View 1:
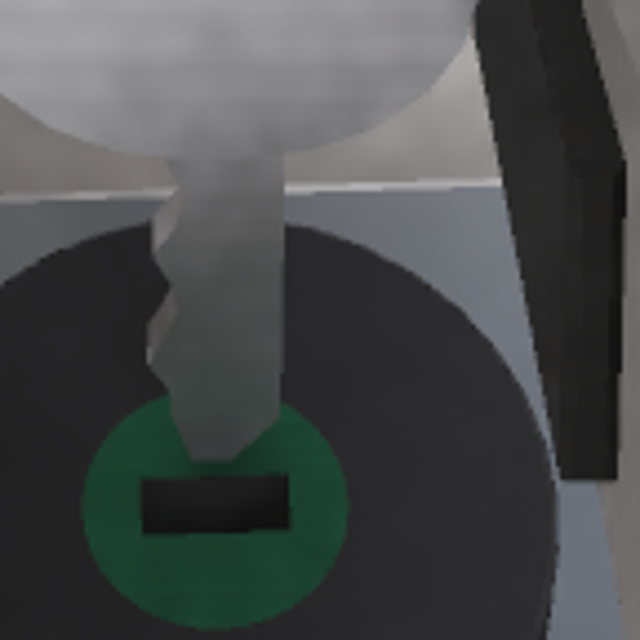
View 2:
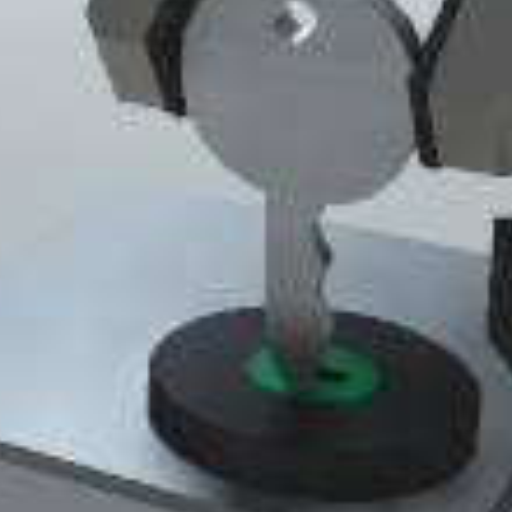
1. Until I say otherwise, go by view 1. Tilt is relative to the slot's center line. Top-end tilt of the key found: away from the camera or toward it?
The top end is tilted 10° away from the camera.

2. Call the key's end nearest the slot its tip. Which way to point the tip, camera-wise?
Away from the camera.

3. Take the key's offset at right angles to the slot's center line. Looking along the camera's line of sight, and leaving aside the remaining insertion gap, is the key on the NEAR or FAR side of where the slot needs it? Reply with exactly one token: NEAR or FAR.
FAR

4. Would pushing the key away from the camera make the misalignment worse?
Yes
